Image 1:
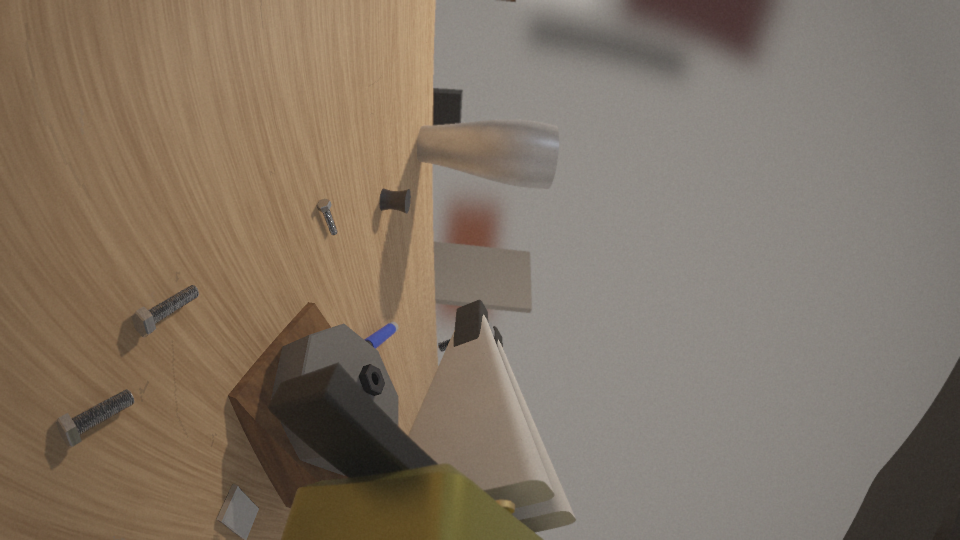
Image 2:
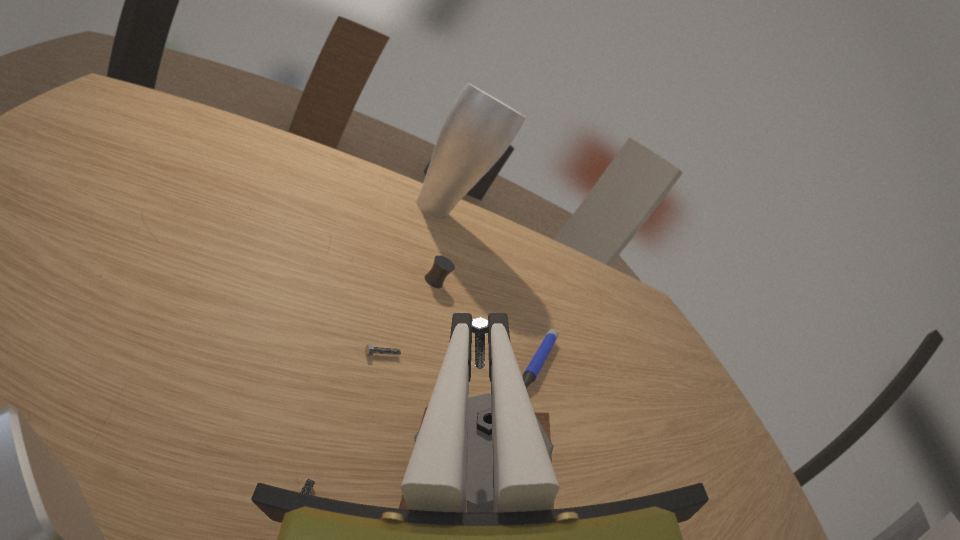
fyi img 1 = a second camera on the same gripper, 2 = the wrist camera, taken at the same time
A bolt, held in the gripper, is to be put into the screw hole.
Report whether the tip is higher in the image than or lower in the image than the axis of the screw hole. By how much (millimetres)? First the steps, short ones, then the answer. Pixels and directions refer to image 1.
Tip at [440, 347], screw hole at [376, 378]
Gap along the axis ≈ 34.8 mm
Pushed straight in, it lands at [370, 371]
Its miss has a component of 9.0 px toward the top of the picture
Scale that way ≈ 2.31 px/mm
Offset = 9.0 / 2.31 = 3.9 mm
Answer: higher, 3.9 mm
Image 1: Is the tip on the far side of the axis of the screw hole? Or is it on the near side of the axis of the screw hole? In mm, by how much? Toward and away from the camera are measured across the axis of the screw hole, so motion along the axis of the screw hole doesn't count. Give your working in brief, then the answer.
Image 1: tip at [440, 347], screw hole at [376, 378]
Image 2: tip at [479, 365], screw hole at [489, 418]
Let g be the gap along the axis, d the offset away from image 1's camera, and s the offset downward in image 1
s ≈ -3.9 mm
In image 1 it looks 27.4 mm out along the axis: 0.83 g + 0.56 d + 0.01 s = 27.4
In image 2 it looks -4.7 mm across the axis (right is positive): 0.56 d + 0.83 s = -4.7
Solving: g = 34.8 mm, d = -2.6 mm
Answer: near side, 2.6 mm
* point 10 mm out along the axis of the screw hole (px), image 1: [394, 372]
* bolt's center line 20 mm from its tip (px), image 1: [486, 330]
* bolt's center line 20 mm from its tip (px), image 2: [479, 326]
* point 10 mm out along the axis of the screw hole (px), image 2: [490, 405]
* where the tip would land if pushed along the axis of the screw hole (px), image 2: [479, 418]
